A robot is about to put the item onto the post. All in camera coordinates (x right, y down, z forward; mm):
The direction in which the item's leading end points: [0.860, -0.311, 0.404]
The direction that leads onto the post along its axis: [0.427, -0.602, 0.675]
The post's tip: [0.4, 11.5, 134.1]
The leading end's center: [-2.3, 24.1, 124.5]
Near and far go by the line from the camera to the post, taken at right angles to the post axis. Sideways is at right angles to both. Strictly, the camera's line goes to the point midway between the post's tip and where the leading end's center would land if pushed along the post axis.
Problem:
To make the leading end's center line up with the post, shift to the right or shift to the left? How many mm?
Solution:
4.9 mm left
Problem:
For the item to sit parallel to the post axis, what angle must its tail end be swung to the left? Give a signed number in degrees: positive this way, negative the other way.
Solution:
-33
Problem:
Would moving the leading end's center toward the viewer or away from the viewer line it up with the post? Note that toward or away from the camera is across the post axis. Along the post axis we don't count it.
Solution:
toward
